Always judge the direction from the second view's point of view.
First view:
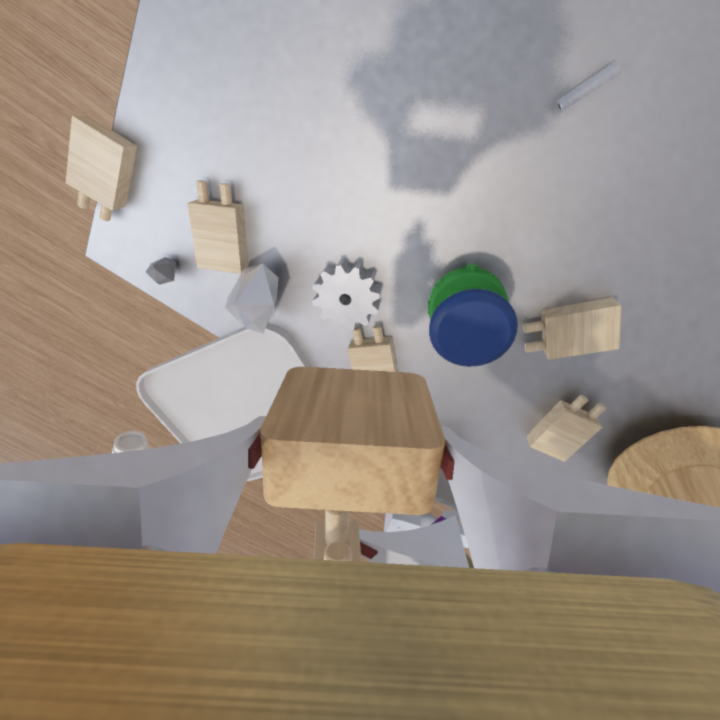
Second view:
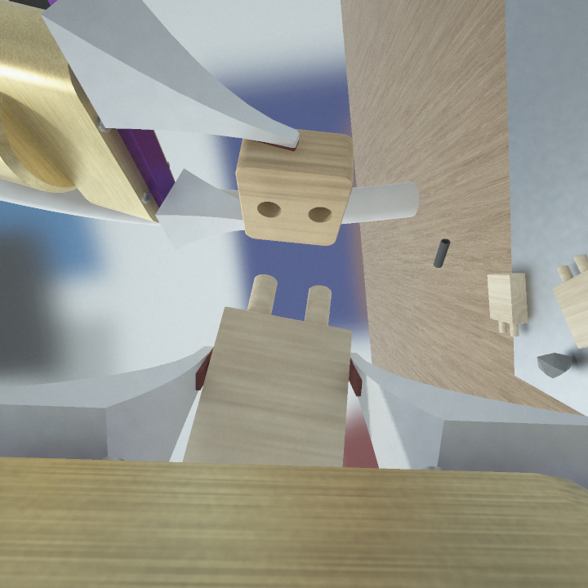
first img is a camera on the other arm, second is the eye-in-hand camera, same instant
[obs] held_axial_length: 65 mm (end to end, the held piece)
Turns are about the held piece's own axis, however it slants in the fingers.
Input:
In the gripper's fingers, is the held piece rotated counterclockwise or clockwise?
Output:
clockwise

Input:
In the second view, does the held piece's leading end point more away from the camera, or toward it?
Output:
away
